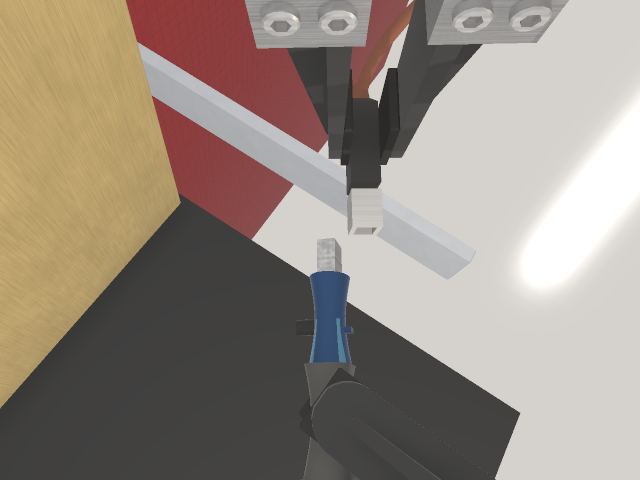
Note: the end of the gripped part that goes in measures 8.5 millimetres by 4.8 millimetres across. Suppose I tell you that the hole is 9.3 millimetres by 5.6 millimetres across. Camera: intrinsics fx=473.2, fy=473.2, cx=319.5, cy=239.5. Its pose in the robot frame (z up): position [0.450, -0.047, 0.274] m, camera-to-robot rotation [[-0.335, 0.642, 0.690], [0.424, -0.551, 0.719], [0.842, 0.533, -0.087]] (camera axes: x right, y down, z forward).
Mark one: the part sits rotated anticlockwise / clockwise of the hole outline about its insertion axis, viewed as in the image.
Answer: anticlockwise

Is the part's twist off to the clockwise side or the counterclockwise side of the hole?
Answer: counterclockwise

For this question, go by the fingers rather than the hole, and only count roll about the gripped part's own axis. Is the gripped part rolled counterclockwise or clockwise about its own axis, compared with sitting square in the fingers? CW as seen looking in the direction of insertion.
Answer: Counterclockwise

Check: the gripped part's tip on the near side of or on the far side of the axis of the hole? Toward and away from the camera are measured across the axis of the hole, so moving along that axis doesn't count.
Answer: Near side

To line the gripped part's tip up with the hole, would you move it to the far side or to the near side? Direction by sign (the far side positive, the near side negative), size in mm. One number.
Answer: 5.1
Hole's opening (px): (364, 231)

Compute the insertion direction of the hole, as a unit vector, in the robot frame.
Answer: [-0.49, 0.68, -0.55]
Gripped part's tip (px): (329, 243)
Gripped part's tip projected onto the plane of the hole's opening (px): (329, 228)
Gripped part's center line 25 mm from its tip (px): (330, 335)

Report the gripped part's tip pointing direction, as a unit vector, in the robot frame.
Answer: [-0.37, 0.76, -0.53]

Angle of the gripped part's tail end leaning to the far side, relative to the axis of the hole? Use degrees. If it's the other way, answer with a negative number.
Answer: -9

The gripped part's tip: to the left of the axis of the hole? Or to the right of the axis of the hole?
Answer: Left

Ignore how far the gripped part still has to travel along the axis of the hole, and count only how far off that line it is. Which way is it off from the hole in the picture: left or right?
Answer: Left
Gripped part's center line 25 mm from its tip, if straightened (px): (331, 336)

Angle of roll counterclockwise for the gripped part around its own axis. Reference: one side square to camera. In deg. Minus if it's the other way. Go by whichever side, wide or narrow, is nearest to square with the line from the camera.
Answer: 13
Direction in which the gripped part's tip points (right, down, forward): [0.00, -0.94, 0.34]
